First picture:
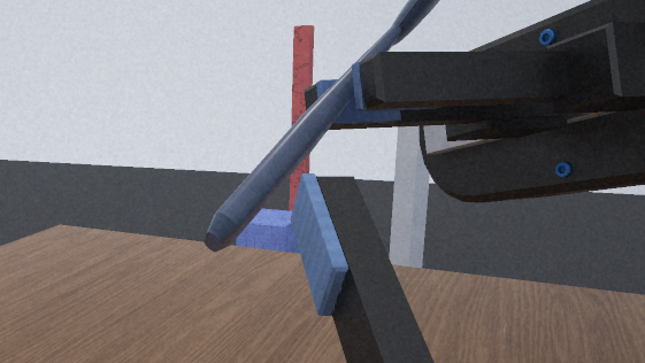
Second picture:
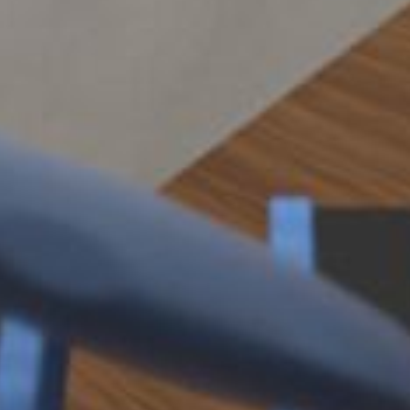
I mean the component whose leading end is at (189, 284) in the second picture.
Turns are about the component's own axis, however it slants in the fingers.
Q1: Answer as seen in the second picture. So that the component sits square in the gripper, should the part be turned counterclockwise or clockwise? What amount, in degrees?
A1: 23° counterclockwise
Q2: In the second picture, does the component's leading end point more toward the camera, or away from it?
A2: Away
